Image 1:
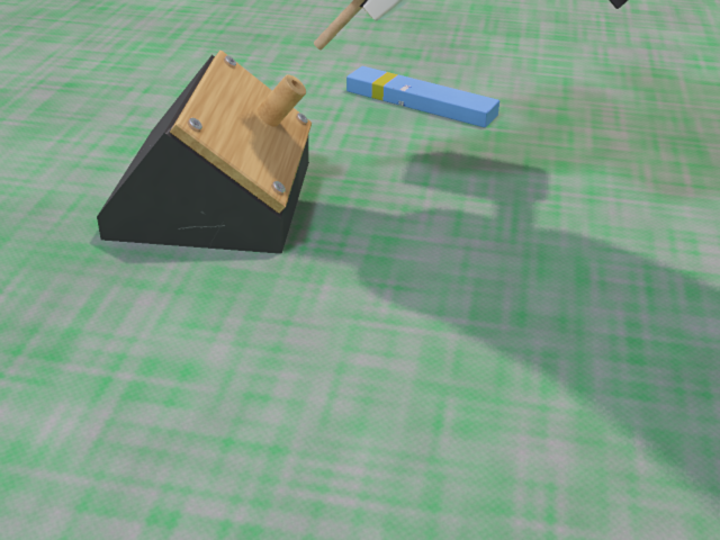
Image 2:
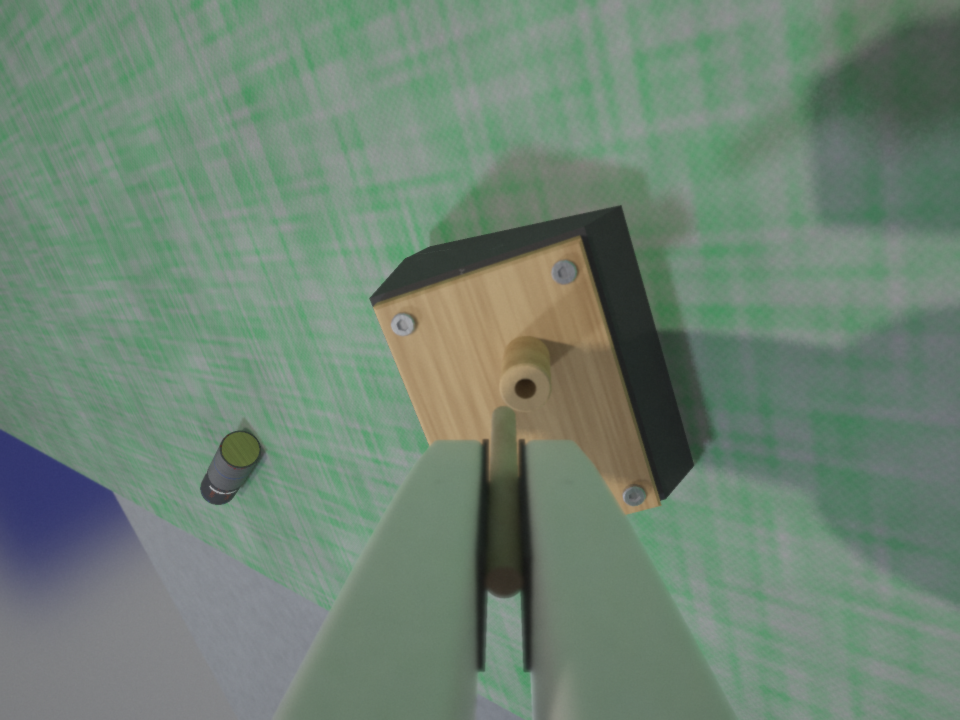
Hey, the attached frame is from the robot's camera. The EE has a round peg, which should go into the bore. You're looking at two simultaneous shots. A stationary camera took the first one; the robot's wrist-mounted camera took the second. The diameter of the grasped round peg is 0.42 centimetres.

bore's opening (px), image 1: [296, 84]
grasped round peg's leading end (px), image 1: [317, 45]
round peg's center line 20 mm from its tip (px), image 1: [353, 8]
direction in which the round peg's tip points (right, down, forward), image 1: [-0.68, 0.56, 0.48]
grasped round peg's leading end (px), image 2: [503, 416]
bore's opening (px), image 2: [525, 388]
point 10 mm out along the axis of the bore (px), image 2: [524, 408]
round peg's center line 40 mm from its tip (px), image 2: [503, 543]
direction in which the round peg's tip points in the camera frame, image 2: [0.03, -0.32, 0.95]
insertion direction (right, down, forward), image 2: [0.07, -0.34, 0.94]
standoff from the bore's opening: 16.9 mm
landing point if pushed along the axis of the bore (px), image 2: [507, 382]
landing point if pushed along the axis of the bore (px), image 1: [290, 76]
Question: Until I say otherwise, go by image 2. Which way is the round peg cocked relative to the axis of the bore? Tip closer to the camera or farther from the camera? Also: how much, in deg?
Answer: farther, 1°
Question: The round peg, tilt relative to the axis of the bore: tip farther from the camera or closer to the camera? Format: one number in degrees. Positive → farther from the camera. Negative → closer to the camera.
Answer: +1
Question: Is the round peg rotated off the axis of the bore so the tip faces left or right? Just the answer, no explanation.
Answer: left
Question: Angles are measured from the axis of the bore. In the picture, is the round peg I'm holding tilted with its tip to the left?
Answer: Yes
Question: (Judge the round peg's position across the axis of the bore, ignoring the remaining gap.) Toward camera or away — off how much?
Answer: 1.1 mm toward the camera.
